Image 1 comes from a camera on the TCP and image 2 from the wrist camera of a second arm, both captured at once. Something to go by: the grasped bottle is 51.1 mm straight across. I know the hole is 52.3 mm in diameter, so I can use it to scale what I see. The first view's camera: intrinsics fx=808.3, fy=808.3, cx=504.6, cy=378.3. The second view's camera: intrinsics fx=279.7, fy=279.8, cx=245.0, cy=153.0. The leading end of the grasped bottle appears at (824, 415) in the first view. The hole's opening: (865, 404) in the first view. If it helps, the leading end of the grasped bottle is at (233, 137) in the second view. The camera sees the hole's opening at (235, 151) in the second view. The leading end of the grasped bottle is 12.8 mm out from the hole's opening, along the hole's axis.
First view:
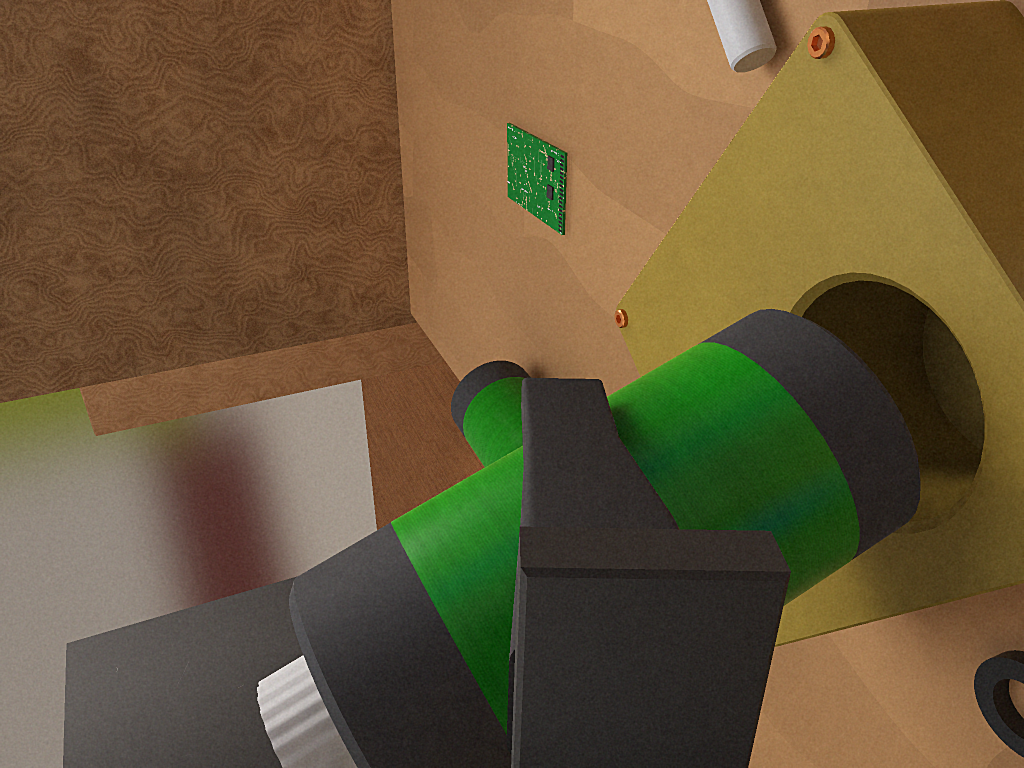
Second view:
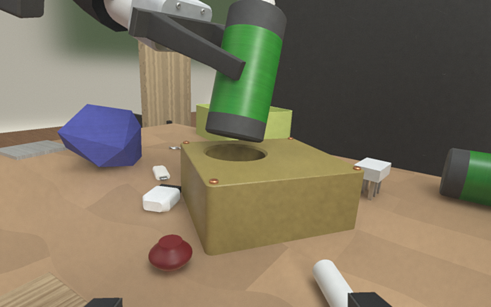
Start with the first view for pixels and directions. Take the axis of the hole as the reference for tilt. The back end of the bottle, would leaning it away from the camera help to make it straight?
No

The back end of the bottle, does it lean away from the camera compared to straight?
Yes

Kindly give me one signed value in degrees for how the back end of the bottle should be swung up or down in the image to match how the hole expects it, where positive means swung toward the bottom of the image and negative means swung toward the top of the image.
-15°

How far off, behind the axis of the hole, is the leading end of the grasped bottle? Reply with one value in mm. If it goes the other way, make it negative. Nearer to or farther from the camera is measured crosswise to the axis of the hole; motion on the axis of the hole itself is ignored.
-2.1
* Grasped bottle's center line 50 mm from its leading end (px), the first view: (622, 541)
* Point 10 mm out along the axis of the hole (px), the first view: (828, 414)
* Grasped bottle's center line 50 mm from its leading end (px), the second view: (245, 80)
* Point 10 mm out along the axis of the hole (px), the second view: (236, 140)
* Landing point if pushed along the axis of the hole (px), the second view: (233, 151)
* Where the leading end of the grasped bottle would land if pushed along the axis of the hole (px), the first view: (872, 401)

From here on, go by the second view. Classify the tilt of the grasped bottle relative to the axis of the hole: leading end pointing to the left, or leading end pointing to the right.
Left

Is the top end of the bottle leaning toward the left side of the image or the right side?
Right side
